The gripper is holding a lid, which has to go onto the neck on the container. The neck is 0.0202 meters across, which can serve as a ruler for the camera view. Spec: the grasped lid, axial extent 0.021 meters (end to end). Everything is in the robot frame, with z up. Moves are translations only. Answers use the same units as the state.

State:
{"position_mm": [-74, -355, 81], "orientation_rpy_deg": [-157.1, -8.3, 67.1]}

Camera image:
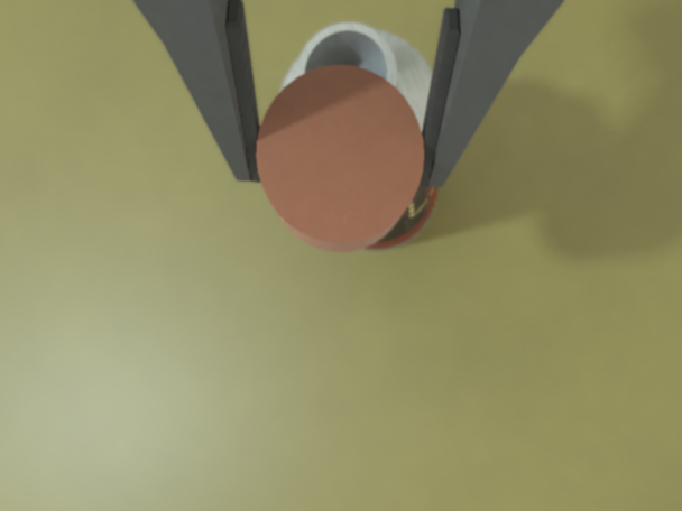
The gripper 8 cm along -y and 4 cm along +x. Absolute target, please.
[-34, -435, 81]

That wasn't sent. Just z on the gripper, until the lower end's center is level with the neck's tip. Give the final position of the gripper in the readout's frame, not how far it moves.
[-74, -355, 76]
